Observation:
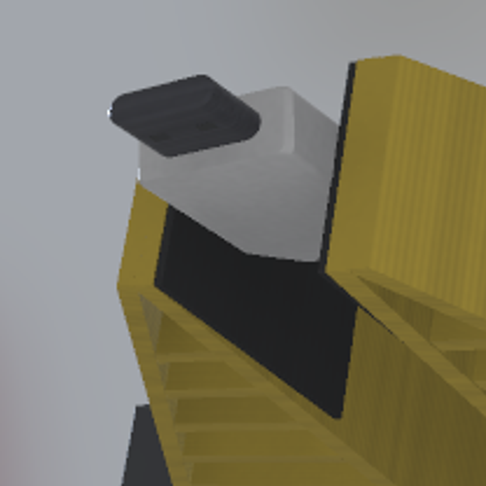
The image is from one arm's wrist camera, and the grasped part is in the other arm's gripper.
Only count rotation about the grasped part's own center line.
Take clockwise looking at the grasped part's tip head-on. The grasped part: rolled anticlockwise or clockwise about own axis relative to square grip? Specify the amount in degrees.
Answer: 6° anticlockwise
